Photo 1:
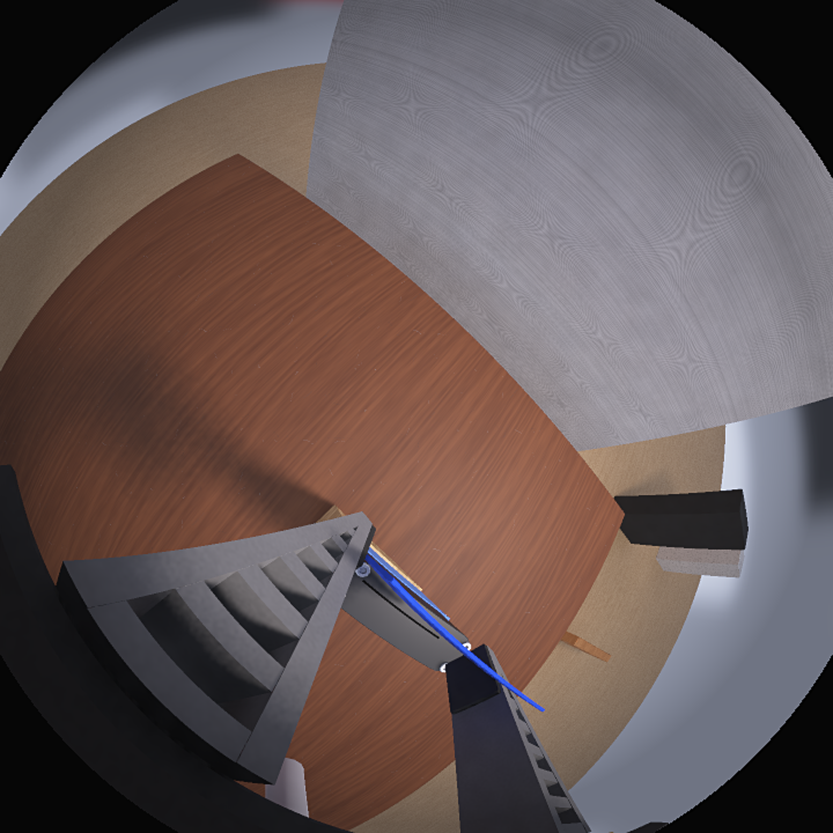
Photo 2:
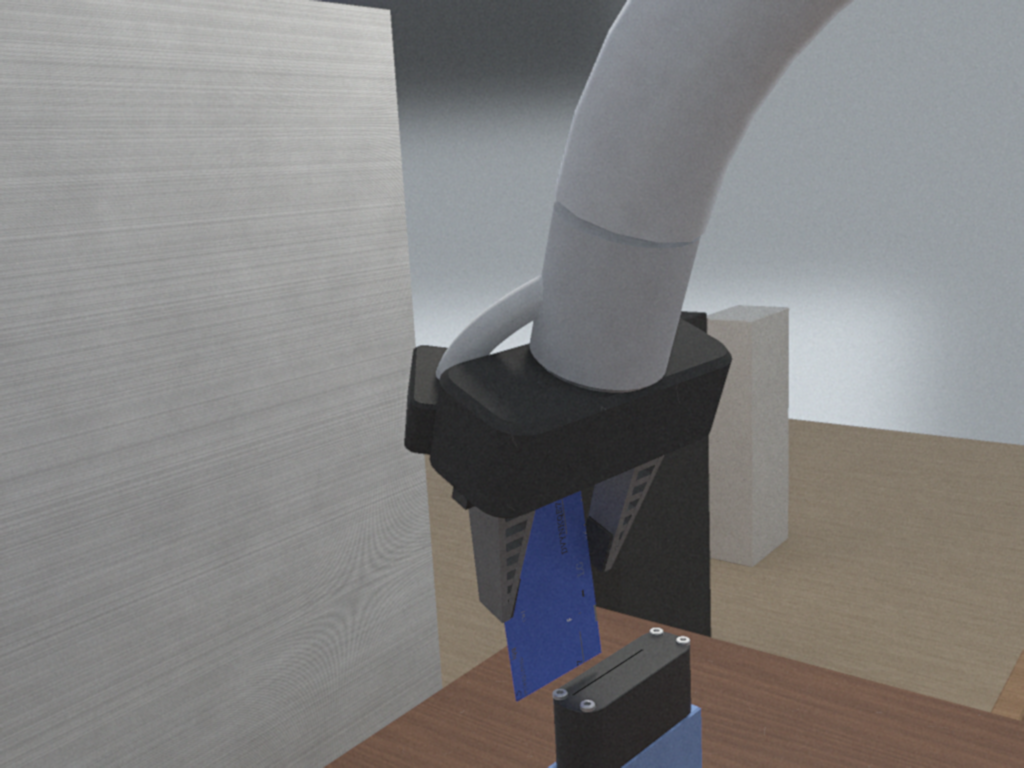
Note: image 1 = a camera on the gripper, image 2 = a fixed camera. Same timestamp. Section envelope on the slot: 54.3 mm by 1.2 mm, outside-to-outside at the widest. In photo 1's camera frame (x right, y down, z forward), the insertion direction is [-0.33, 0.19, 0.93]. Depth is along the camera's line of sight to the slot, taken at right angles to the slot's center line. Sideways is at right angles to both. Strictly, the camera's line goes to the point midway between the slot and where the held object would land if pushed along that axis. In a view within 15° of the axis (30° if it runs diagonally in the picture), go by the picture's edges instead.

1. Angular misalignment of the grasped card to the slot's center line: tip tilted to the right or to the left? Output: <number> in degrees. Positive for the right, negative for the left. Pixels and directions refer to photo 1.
-3
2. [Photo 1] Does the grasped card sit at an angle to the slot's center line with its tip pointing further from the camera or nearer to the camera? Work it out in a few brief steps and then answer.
If it were straight, the grasped card would be seen about 22° from end-on
It's seen about 19° from end-on
Its back end leans 22 - 19 = 3° nearer to the camera, so its tip points further from the camera
So: further
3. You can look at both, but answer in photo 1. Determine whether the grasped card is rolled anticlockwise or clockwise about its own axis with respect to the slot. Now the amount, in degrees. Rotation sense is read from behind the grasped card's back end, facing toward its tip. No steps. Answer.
clockwise, 6°
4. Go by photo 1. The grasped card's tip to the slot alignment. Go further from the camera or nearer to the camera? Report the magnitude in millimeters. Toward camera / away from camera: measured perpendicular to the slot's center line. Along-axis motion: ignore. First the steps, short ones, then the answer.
Photo 1: tip at (379, 574), slot at (403, 612)
Photo 2: tip at (560, 676), slot at (609, 671)
Let g be the gap along the axis, d the offset away from photo 1's camera, and s the offset to the right in photo 1
s ≈ 1.5 mm
In photo 1 it looks -20.1 mm out along the axis: 0.51 g + 0.86 d - 0.01 s = -20.1
In photo 2 it looks -1.9 mm out along the axis: 0.88 g + 0.29 d + 0.38 s = -1.9
Solving: g = 6.1 mm, d = -27.0 mm
So: further, 27.0 mm
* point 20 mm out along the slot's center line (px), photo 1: (417, 631)
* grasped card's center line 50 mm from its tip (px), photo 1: (419, 612)
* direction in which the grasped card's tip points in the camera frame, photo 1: [-0.33, 0.27, 0.90]
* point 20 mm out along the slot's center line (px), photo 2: (607, 632)
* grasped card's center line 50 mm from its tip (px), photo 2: (546, 575)
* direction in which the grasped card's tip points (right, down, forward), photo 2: [0.14, 0.97, 0.21]
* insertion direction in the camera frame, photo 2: [0.06, 0.98, 0.22]
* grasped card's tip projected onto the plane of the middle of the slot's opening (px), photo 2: (560, 688)
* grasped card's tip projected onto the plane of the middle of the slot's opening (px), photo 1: (377, 570)
